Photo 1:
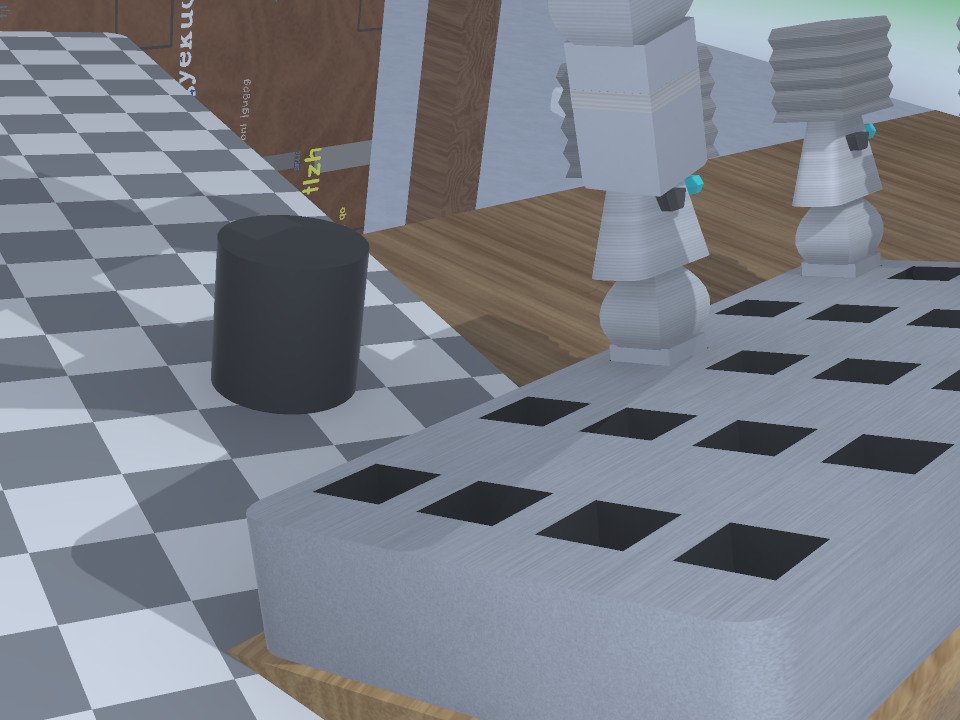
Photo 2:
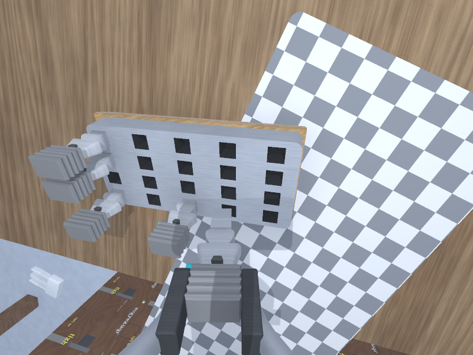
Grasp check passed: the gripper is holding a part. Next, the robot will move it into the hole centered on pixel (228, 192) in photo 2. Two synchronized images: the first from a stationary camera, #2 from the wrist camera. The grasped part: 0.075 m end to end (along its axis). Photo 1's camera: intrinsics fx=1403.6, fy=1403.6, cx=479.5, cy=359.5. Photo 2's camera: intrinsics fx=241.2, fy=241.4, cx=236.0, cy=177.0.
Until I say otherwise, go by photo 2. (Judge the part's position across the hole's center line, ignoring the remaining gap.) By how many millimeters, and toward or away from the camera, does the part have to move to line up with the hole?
10.5 mm away from the camera.
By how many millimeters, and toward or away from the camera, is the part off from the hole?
10.5 mm toward the camera.
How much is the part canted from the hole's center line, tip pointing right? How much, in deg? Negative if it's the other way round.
-10
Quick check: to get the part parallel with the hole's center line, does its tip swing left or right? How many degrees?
Right, 10 deg
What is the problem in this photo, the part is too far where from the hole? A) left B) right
B
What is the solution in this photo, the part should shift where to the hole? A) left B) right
A
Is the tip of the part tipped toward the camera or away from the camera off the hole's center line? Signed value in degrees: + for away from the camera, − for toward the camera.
+10
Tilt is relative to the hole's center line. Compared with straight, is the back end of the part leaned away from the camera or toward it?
Toward the camera
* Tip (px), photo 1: [645, 176]
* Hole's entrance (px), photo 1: [638, 423]
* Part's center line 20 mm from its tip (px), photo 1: [630, 41]
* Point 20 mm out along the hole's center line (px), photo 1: [628, 301]
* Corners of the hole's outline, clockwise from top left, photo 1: [578, 431], [626, 407], [698, 415], [651, 440]
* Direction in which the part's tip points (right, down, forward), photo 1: [0.16, 0.88, 0.45]
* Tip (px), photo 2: [222, 215]
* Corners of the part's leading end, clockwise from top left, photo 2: [213, 208], [231, 208], [231, 222], [214, 222]
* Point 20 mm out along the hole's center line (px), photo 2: [222, 206]
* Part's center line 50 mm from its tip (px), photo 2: [217, 269]
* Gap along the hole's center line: 40.3 mm
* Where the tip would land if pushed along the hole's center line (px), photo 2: [234, 185]
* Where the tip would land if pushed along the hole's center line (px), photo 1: [666, 440]
